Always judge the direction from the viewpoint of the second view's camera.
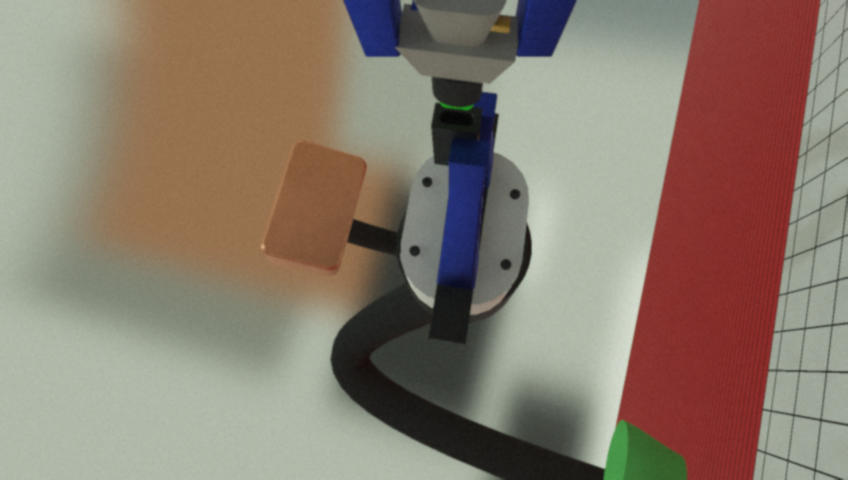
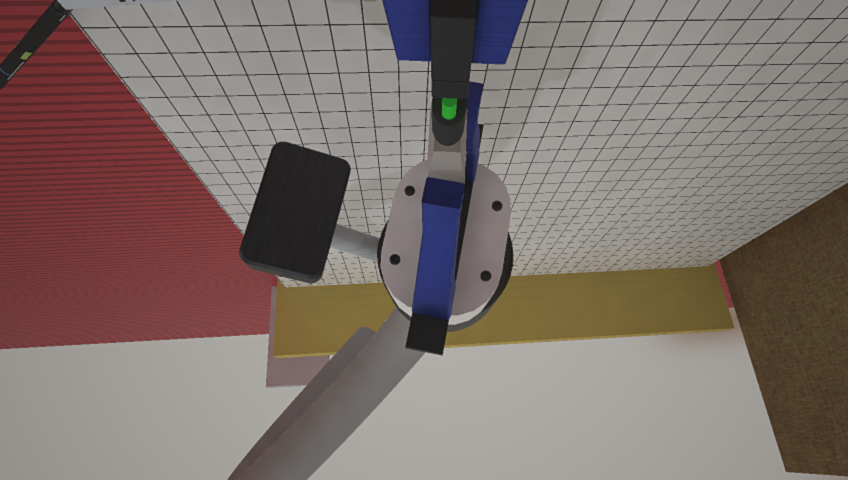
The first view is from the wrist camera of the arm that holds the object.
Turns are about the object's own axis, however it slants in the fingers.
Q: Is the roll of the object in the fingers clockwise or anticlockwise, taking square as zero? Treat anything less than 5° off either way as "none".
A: anticlockwise
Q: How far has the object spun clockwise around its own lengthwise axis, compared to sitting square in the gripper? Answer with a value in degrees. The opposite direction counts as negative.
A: -8
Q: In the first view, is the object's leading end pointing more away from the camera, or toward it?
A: away
